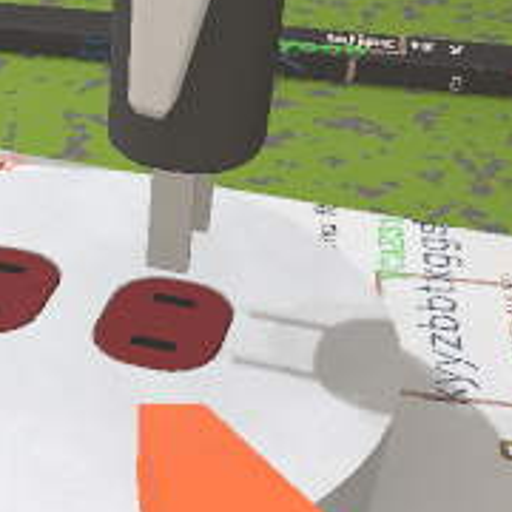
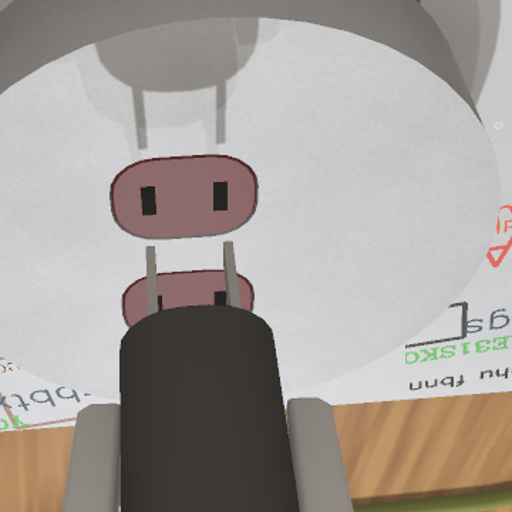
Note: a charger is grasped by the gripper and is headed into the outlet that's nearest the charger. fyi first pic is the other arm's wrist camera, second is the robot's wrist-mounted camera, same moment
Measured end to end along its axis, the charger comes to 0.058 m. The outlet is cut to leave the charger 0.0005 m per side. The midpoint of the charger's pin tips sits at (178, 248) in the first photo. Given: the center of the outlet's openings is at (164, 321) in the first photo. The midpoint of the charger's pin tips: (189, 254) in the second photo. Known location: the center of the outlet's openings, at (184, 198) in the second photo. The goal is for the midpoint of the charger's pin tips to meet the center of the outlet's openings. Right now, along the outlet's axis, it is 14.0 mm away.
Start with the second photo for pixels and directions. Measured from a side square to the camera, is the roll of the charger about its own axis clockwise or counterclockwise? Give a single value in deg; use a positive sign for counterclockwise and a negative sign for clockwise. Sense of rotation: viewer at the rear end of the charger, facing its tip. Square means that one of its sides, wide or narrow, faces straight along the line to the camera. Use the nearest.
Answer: -2

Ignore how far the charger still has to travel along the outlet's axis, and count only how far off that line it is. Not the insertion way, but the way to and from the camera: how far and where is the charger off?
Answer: 1 mm too close to the camera

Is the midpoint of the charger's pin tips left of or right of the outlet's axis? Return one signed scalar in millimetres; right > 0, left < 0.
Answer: 0
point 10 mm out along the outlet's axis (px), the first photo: (168, 269)
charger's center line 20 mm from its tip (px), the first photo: (188, 126)
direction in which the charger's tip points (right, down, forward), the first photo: [-0.02, 0.74, 0.67]
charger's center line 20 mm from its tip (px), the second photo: (197, 356)
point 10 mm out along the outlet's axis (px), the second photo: (188, 241)
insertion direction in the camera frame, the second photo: [-0.09, -0.68, 0.73]
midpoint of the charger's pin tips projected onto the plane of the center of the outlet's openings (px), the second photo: (184, 193)
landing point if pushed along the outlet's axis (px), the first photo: (172, 322)
